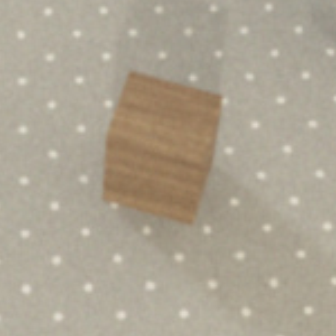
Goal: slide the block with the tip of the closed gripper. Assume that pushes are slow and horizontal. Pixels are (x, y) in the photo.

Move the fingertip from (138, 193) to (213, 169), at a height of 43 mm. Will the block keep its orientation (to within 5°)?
No
